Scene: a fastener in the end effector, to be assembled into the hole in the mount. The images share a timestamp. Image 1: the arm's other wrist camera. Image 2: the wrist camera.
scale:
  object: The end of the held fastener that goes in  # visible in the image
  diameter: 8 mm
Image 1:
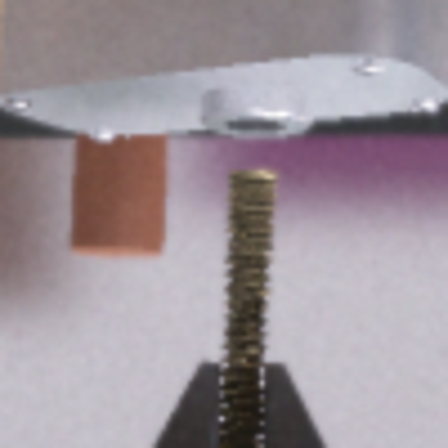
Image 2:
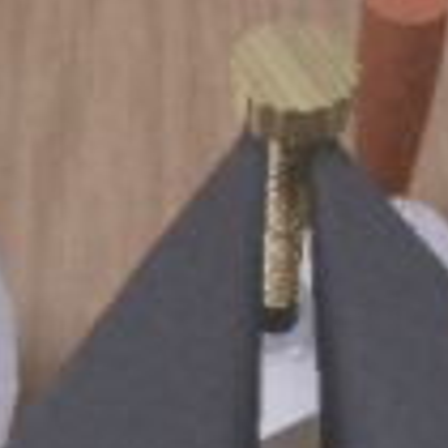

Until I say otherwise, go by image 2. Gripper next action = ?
It's lined up and straight, so slide it straight in.
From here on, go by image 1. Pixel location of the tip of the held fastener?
(253, 172)
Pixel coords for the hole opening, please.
(255, 125)
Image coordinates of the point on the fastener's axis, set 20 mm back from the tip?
(246, 305)
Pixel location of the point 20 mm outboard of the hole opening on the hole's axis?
(251, 256)
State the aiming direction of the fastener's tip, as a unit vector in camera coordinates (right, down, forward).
[0.05, -0.99, 0.11]
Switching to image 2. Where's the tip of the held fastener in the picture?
(277, 289)
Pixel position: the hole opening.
(275, 311)
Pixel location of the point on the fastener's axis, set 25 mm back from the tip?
(284, 198)
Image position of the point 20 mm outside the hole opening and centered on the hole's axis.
(278, 246)
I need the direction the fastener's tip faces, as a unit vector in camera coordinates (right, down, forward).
[-0.05, 0.78, 0.62]
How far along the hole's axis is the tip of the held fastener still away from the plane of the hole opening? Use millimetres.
7.3 mm
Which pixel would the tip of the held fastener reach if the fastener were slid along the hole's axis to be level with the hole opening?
(276, 312)
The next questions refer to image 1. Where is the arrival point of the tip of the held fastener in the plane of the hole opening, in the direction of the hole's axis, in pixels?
(254, 125)
